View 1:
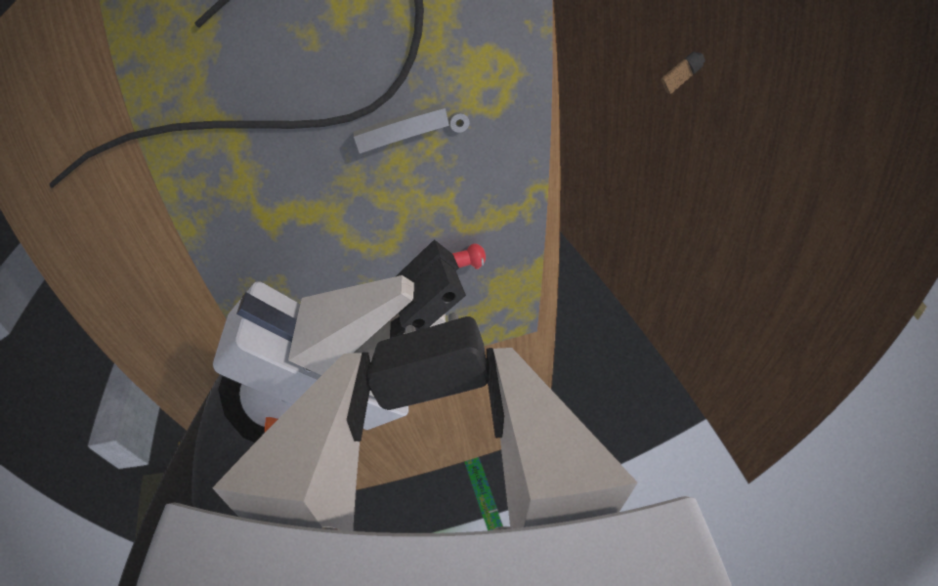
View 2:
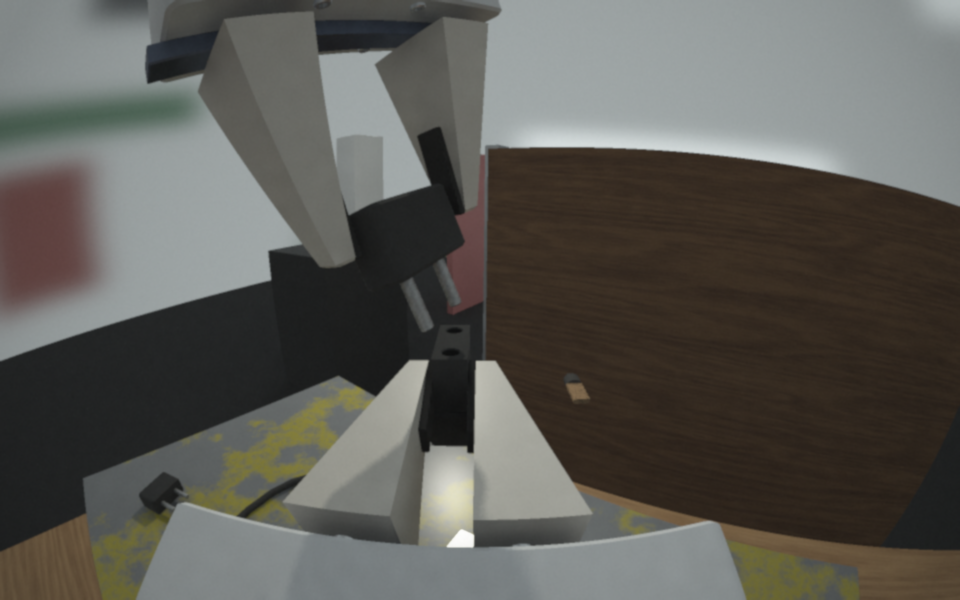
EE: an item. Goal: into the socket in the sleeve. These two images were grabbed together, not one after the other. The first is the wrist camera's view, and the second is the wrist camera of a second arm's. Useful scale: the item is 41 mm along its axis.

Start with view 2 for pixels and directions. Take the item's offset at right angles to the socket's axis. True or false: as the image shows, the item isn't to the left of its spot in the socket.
False

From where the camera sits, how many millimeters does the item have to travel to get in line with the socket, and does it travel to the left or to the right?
3.0 mm, to the right

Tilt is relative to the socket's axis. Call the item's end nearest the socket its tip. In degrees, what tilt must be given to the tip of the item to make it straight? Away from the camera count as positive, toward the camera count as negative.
+3°

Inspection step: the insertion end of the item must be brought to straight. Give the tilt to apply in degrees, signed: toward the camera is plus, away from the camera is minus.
-3°

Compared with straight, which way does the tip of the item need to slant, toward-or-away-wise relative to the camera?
Away from the camera

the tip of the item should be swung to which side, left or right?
left

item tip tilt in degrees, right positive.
21
